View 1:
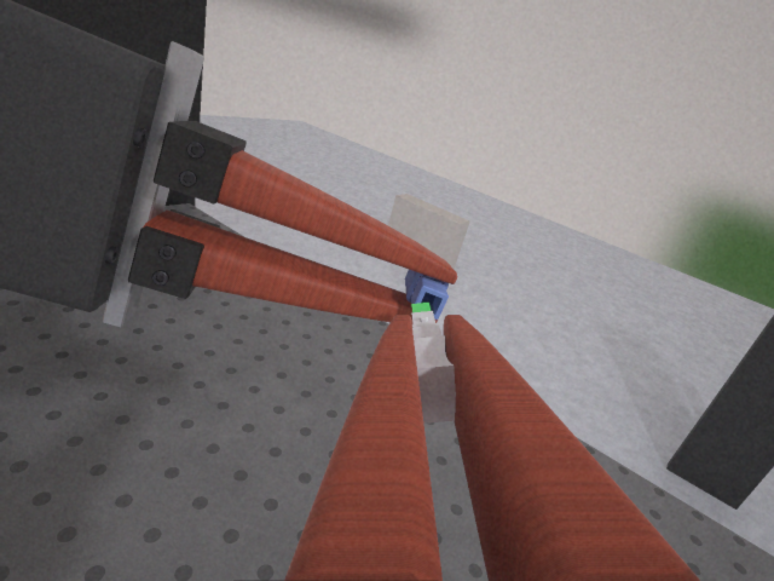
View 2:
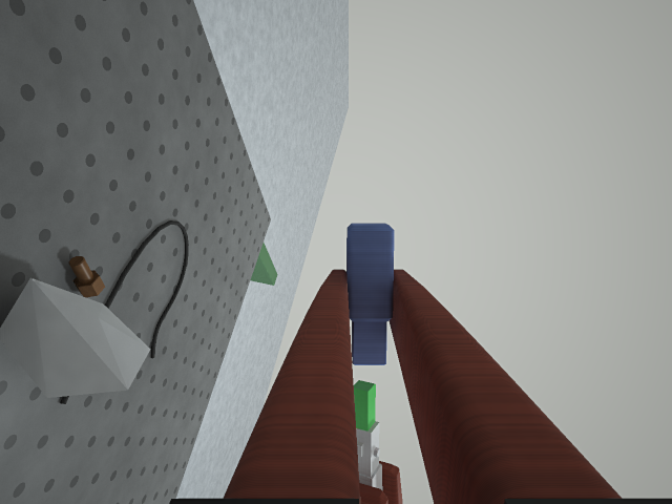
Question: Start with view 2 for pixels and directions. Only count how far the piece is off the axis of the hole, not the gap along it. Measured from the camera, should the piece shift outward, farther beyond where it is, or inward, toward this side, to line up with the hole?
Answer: Outward
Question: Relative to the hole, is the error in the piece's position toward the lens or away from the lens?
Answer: Toward the lens
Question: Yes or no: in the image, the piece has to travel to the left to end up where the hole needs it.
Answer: No
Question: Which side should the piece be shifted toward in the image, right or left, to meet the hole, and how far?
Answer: Right, 1 mm
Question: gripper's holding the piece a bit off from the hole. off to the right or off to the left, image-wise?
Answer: to the left
